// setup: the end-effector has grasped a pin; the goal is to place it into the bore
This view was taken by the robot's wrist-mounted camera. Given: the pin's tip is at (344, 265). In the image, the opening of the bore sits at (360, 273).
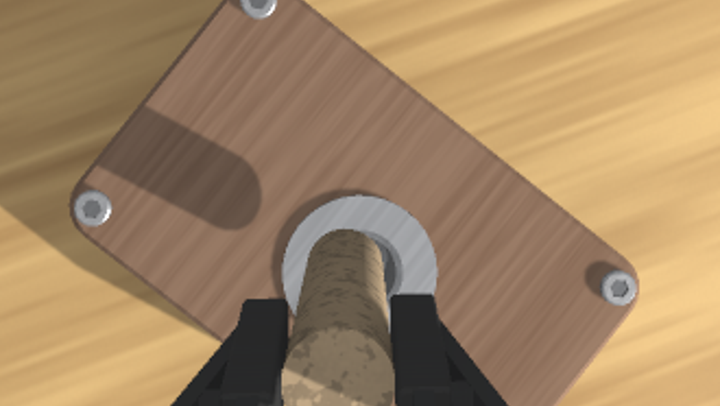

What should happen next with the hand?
Tilt the pin's rear end 2° right and 5° up in the image, pivoting on its tip. Shift the pin 3.2 mm right and 2.6 mm down in the image. Then guide it straight in.
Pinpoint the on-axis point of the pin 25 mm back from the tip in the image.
(343, 297)
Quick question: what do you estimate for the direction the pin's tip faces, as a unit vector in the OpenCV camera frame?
[-0.02, -0.10, 0.99]
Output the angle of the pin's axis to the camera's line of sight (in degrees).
11
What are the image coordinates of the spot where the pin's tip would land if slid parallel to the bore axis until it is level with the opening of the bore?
(343, 259)
